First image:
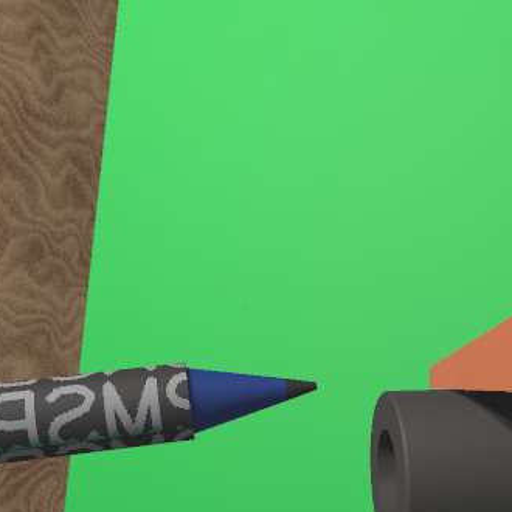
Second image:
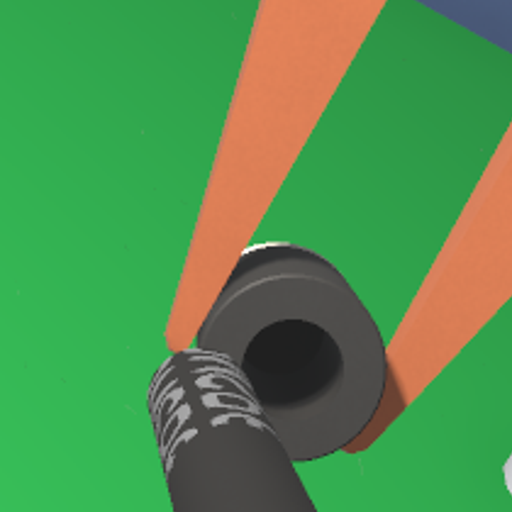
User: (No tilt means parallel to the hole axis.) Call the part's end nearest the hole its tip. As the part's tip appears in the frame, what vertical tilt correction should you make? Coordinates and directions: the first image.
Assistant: Tip tilted down
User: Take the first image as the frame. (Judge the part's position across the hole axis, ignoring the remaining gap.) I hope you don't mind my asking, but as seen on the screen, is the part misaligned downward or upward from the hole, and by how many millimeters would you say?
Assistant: Upward, 14.3 mm
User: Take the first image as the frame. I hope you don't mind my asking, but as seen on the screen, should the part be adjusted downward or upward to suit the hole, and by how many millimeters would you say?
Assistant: Downward, 14.3 mm
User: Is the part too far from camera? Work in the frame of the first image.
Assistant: Yes
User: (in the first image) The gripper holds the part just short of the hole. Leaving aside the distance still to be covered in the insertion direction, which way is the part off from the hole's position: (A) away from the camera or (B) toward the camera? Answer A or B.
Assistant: A
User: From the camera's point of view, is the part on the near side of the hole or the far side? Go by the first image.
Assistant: The far side.
